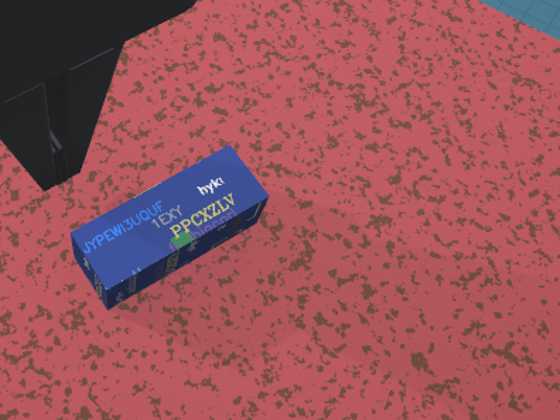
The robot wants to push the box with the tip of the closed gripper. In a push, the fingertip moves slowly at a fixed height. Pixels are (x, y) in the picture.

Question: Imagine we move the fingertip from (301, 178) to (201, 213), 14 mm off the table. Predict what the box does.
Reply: It slides along with almost no turn.
